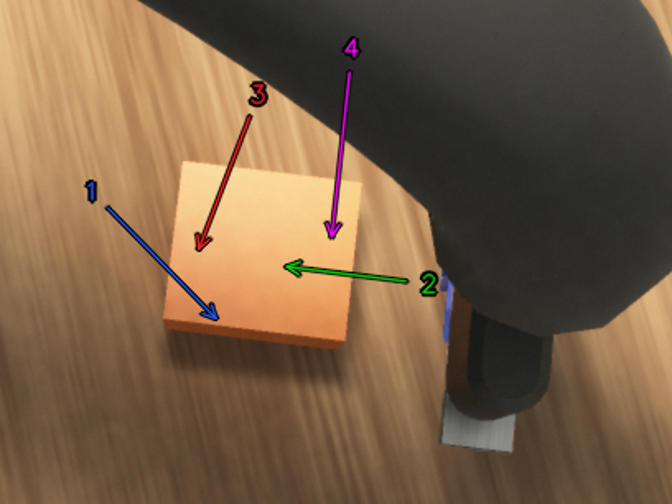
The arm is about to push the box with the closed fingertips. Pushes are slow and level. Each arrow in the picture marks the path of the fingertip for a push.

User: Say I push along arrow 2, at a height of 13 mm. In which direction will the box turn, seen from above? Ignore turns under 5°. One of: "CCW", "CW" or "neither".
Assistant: neither
